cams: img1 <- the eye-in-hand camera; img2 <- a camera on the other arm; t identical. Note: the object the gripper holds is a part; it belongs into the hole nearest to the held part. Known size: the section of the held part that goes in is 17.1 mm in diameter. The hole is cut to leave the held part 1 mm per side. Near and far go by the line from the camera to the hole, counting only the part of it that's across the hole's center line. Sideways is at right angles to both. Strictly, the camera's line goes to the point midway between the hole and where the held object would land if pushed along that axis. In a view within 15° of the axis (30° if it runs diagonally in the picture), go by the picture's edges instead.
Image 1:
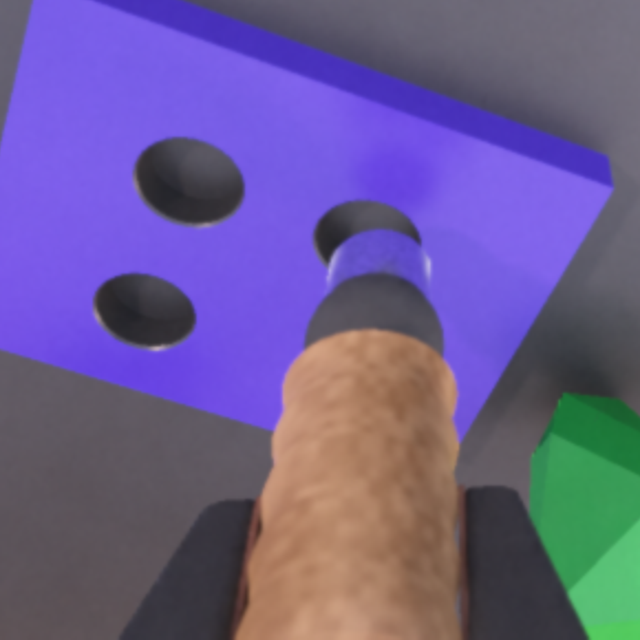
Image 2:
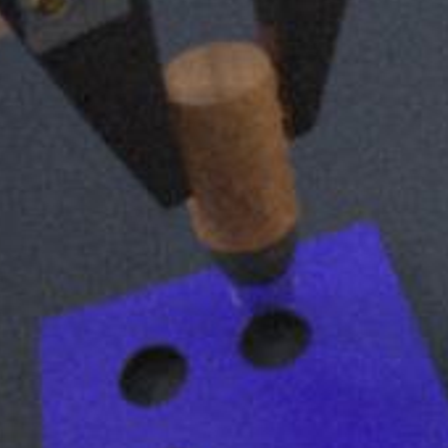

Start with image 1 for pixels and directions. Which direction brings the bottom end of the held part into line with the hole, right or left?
left
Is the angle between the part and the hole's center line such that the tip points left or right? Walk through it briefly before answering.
Tip at [380, 267]
50 mm back along its center line: [357, 557]
If it were straight, that would be at [330, 561]
The difference has a component of 25.2 px right
At about 8.29 px/mm, that's 25.2 / 8.29 = 3.0 mm
Its tail end leans asin(3.0 / 50) = 3° that way, so its tip points left
Answer: left
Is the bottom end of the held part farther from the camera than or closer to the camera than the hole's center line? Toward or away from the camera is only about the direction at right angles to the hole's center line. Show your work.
Image 1: tip at [380, 267], hole at [366, 243]
Image 2: tip at [265, 289], hole at [273, 337]
Let g be the gap along the axis, d the offset away from image 1's camera, and s the offset to the right in image 1
s ≈ 3.2 mm
In image 1 it looks 3.5 mm out along the axis: 0.67 g + 0.74 d - 0.01 s = 3.5
In image 2 it looks 12.0 mm out along the axis: 0.62 g - 0.78 d + 0.09 s = 12.0
Solving: g = 11.6 mm, d = -5.8 mm
Answer: closer
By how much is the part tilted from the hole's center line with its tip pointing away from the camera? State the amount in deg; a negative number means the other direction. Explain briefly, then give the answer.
If it were straight, the part would be seen about 43° from end-on
It's seen about 42° from end-on
Its tail end leans 43 - 42 = 1° closer to the camera, so its tip points farther from the camera
Answer: +1
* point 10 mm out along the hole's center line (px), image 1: [359, 282]
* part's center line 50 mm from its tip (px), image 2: [226, 130]
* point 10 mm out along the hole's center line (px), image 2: [264, 314]
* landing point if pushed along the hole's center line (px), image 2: [275, 317]
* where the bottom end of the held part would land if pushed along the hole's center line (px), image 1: [388, 222]
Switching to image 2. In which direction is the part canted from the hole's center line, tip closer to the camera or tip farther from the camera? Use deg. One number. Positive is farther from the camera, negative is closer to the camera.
-2
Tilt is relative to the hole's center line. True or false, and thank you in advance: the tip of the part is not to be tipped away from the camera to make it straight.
False
